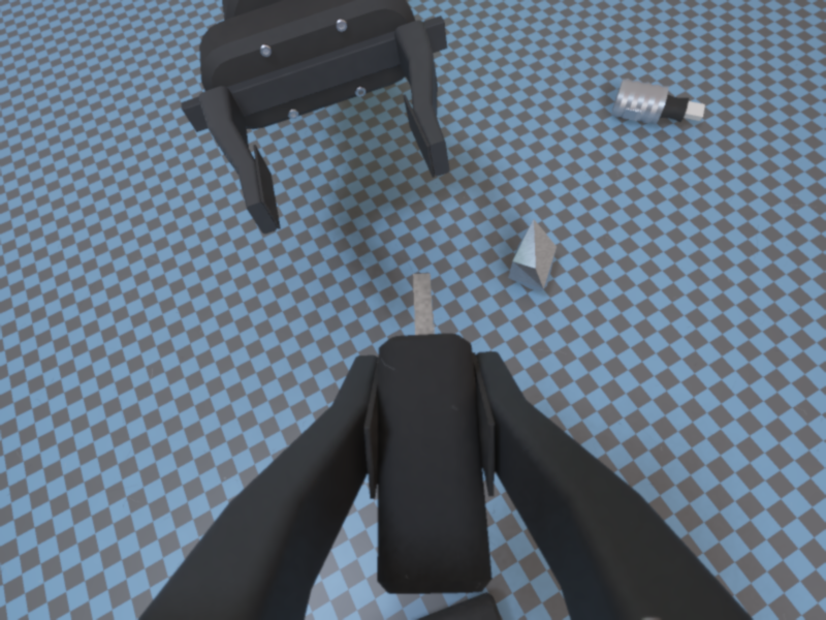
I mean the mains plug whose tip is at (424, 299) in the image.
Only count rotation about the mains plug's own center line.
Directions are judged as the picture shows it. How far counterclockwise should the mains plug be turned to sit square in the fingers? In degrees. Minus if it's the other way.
-2
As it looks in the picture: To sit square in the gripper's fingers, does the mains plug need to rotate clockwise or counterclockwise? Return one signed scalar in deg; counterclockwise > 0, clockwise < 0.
-2
